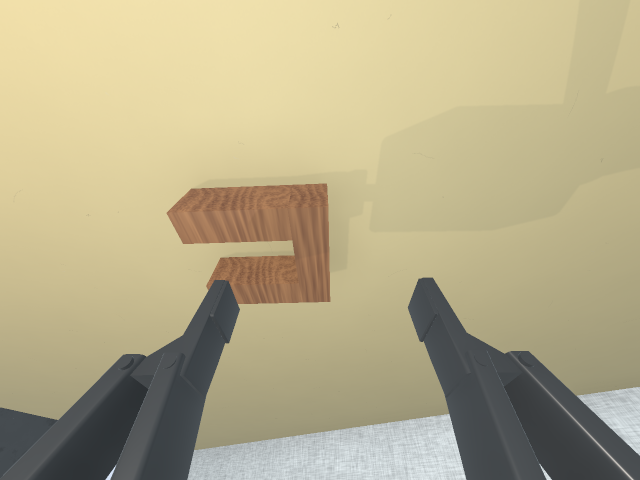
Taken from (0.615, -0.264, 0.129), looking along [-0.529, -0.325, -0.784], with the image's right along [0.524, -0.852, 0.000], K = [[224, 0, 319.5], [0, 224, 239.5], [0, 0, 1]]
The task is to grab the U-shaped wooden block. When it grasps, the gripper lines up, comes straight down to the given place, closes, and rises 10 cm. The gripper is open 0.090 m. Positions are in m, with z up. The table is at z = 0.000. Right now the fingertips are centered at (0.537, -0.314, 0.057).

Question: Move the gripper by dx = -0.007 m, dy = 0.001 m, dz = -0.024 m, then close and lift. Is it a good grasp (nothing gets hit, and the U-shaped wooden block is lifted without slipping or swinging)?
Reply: No
